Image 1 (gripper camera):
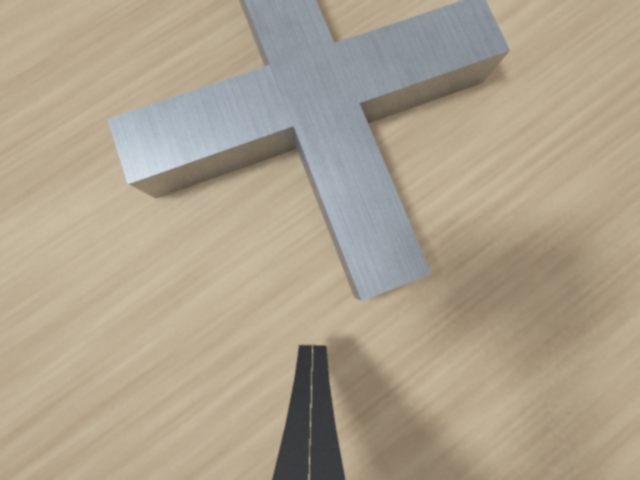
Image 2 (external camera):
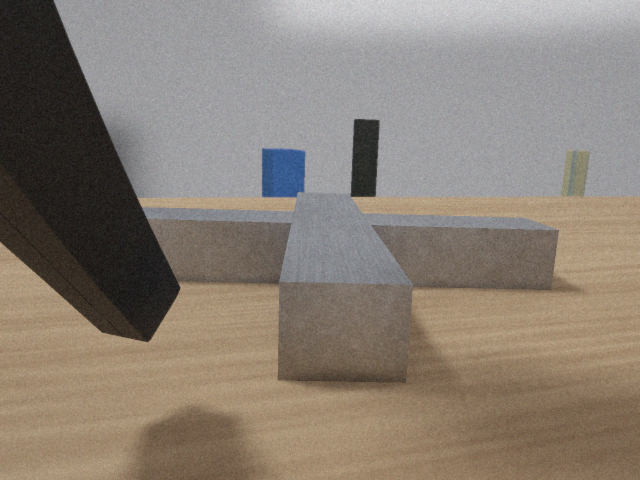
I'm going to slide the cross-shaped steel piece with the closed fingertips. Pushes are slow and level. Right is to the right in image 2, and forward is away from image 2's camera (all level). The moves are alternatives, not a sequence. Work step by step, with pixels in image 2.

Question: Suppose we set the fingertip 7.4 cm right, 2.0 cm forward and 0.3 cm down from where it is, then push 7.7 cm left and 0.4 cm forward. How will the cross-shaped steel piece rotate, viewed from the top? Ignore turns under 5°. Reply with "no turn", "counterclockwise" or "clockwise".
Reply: Center of mass: [328, 246]
Path: [519, 308] to [169, 292]
Looking along the push, its line passes 7.3 cm left of the center of mass.
Pushing on the left turns it clockwise.
Answer: clockwise

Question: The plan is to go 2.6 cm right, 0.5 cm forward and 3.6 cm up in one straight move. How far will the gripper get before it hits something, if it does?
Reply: Path of the gripper's tip: [146, 315] to [300, 110]
Height above the table: 1.8 cm to 5.4 cm
Nothing is in the way.
Answer: All the way

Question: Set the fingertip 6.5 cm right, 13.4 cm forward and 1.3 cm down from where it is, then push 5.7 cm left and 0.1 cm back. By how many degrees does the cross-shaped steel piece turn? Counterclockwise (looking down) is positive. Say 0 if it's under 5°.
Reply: Center of mass: [328, 246]
Path: [396, 241] to [269, 237]
Looking along the push, its line passes 3.9 cm right of the center of mass.
Pushing on the right turns it counterclockwise.
Answer: 32

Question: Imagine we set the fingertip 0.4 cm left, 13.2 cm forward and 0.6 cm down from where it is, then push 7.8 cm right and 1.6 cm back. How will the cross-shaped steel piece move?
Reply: Center of mass: [328, 246]
Path: [240, 222] to [425, 235]
Looking along the push, its line passes 3.0 cm left of the center of mass.
Pushing on the left turns it clockwise.
Answer: It slides, and turns clockwise by about 35° (seen from above).

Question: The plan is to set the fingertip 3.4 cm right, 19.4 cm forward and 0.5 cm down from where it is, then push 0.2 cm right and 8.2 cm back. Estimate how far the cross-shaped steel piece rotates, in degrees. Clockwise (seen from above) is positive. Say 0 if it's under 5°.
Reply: Center of mass: [328, 246]
Path: [325, 205] to [331, 232]
Looking along the push, its line passes 0.2 cm left of the center of mass.
That leaves almost no lever to turn it.
Answer: 0

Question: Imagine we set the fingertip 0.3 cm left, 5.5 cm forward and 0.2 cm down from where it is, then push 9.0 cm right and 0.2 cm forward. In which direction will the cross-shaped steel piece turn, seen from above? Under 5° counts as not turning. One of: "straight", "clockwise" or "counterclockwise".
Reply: Center of mass: [328, 246]
Path: [201, 255] to [512, 263]
Looking along the push, its line passes 3.9 cm right of the center of mass.
Pushing on the right turns it counterclockwise.
Answer: counterclockwise

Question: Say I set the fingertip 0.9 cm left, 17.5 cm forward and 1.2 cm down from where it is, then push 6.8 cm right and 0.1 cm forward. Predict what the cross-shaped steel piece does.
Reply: Center of mass: [328, 246]
Path: [244, 220] to [374, 224]
Looking along the push, its line passes 8.2 cm left of the center of mass.
Pushing on the left turns it clockwise.
Answer: It slides, and turns clockwise by about 25° (seen from above).

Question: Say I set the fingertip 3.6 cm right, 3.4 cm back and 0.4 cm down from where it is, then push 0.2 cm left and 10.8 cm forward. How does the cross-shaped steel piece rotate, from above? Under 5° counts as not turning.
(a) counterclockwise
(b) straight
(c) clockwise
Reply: Center of mass: [328, 246]
Path: [371, 468] to [330, 250]
The line of the push goes through the center of mass.
That leaves almost no lever to turn it.
Answer: b
